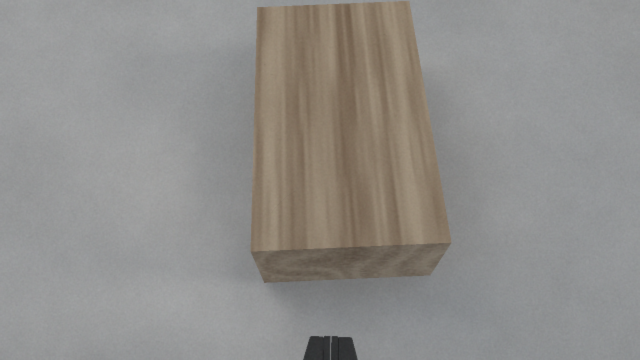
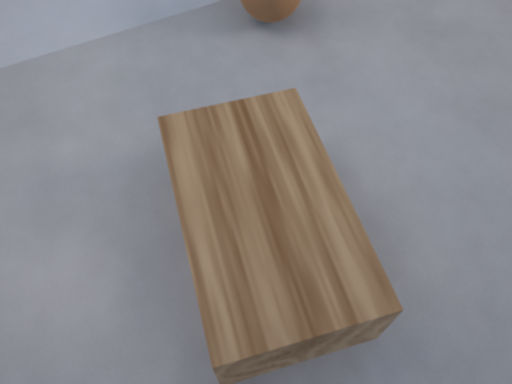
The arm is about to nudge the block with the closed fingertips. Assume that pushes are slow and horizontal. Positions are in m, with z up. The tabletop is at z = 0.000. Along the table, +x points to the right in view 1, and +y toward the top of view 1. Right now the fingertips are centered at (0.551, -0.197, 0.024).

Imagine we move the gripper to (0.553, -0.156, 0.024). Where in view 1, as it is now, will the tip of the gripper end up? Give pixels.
(334, 224)

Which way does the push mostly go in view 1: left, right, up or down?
up

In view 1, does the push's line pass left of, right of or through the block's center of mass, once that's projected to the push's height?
Through it

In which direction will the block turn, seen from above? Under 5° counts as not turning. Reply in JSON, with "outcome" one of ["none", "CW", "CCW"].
{"outcome": "none"}

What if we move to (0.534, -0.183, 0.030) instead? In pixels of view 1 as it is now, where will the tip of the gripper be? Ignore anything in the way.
(278, 296)
